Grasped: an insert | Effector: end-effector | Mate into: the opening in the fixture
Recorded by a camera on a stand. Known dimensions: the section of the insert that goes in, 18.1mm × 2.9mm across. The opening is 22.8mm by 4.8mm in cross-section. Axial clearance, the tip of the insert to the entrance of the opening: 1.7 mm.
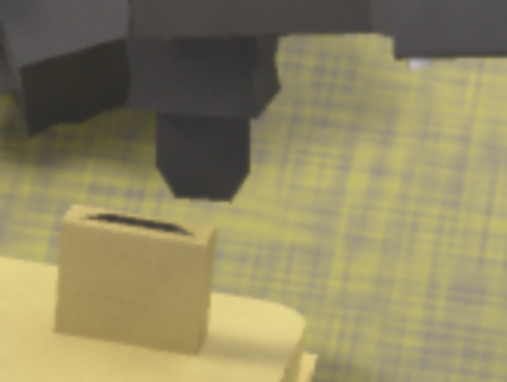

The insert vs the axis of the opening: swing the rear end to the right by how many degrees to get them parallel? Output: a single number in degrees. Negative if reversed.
5
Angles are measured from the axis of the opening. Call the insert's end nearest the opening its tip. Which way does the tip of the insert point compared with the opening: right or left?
Right
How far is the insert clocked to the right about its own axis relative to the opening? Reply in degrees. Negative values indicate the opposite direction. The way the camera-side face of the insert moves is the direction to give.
-2
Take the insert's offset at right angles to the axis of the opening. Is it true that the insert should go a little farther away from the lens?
No
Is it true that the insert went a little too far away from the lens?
Yes
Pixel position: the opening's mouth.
(140,223)
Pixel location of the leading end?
(204,199)
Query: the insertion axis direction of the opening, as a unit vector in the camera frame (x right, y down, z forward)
[-0.11, 0.85, 0.51]
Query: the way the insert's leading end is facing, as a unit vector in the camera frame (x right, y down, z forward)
[-0.02, 0.88, 0.48]
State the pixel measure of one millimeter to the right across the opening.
5.4
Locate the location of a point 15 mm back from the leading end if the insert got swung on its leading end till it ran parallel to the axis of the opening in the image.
(211,121)
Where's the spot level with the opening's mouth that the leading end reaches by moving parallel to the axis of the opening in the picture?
(203,207)
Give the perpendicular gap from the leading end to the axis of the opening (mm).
16.6
